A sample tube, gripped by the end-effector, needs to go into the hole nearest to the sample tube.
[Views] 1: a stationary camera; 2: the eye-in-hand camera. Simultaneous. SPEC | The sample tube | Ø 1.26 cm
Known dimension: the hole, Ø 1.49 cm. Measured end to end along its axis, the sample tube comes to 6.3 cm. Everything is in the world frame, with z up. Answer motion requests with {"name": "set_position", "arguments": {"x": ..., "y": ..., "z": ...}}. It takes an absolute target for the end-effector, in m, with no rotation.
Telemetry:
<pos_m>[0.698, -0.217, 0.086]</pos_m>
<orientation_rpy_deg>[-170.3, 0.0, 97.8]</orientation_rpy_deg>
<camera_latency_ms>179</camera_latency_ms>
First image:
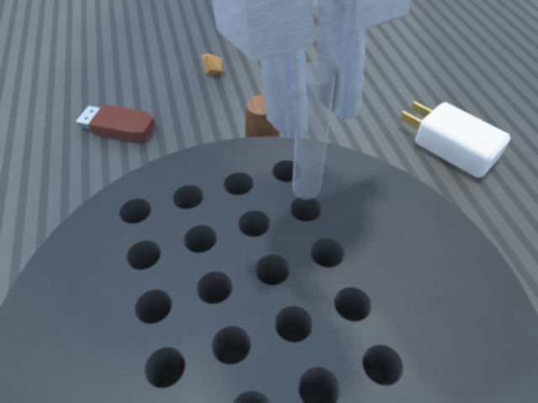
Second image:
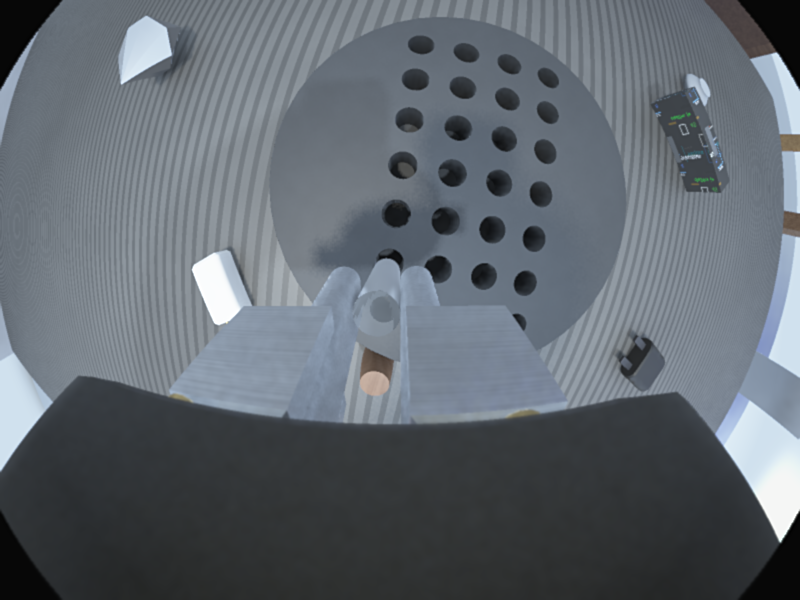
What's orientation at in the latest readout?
[-170.3, 0.0, 97.8]
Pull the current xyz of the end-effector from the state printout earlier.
[0.698, -0.217, 0.086]
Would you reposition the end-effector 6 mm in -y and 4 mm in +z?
{"name": "set_position", "arguments": {"x": 0.698, "y": -0.223, "z": 0.090}}
